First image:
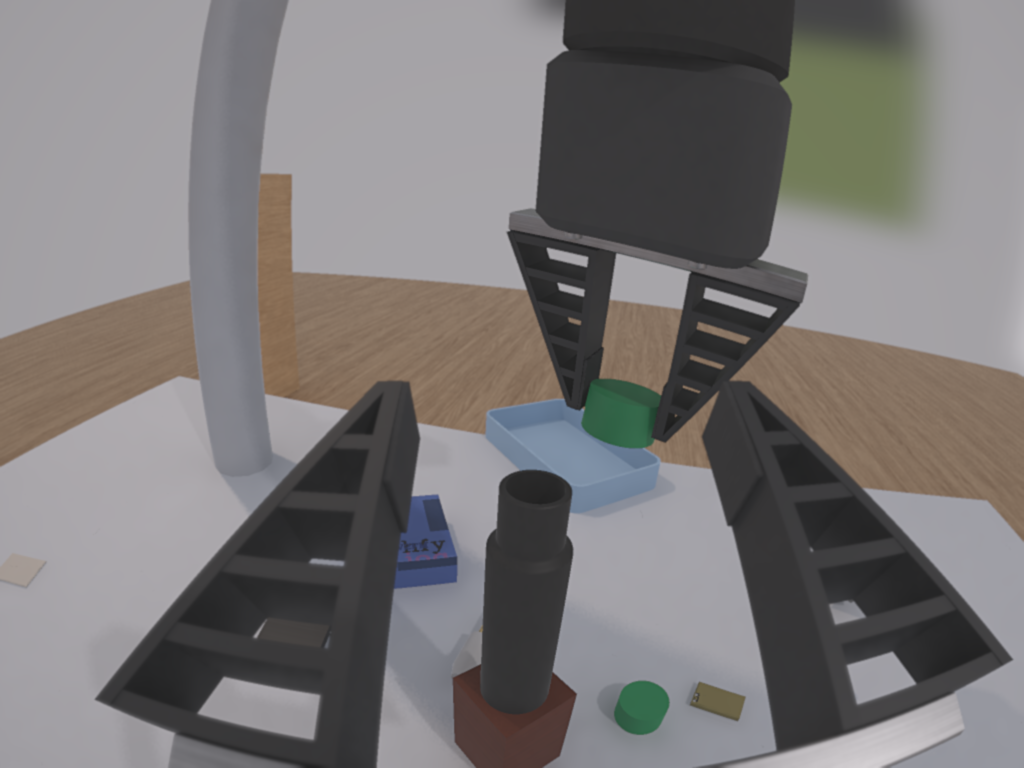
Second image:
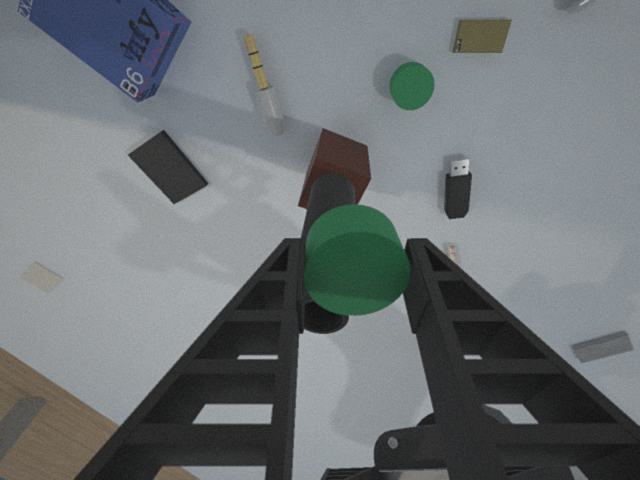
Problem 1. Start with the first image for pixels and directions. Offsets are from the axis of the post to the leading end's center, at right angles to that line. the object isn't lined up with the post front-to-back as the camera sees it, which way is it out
back, away from the camera
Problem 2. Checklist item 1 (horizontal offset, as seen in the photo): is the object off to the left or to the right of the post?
Right
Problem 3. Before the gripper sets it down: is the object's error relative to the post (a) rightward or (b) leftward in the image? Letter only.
a
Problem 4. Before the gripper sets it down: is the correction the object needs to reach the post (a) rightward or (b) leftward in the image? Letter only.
b
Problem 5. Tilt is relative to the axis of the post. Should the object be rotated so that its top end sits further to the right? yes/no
no
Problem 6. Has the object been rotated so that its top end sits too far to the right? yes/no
yes
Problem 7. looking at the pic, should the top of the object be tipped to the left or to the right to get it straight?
left
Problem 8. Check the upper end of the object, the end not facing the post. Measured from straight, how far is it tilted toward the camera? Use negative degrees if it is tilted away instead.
-3°
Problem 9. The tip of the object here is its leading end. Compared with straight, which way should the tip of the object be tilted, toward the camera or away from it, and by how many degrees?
Away from the camera, 3°
